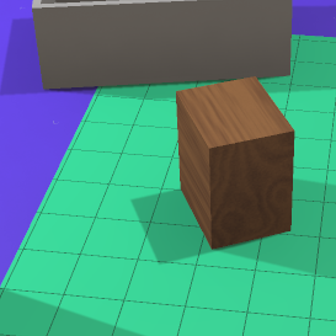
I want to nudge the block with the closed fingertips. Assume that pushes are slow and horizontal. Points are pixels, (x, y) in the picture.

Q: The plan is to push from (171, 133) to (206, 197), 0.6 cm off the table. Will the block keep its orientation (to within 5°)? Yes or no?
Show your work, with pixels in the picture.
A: In the picture, it goes mostly down.
The center of mass is at (233, 161). Projected to the push's height, it's at (234, 198).
The push's line passes left of the center of mass.
Pushing down, left of the center of mass, turns it counterclockwise.
Answer: No
